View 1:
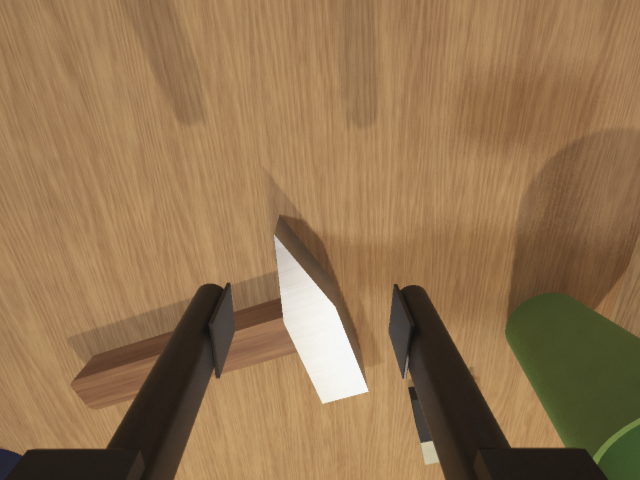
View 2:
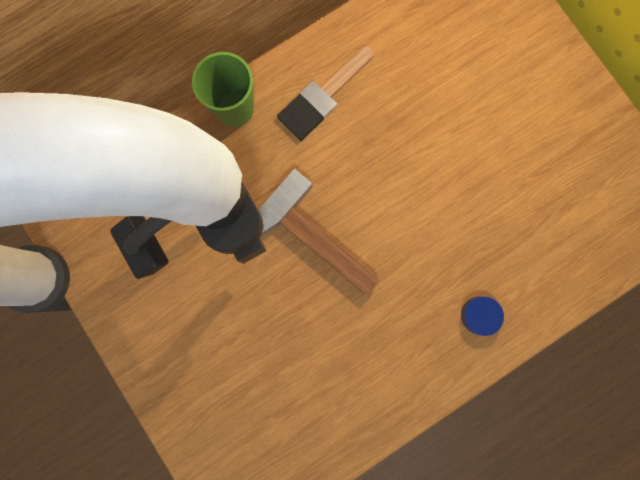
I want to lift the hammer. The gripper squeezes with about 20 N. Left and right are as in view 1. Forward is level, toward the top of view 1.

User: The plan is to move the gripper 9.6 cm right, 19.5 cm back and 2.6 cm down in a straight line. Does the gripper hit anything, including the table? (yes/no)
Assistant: no
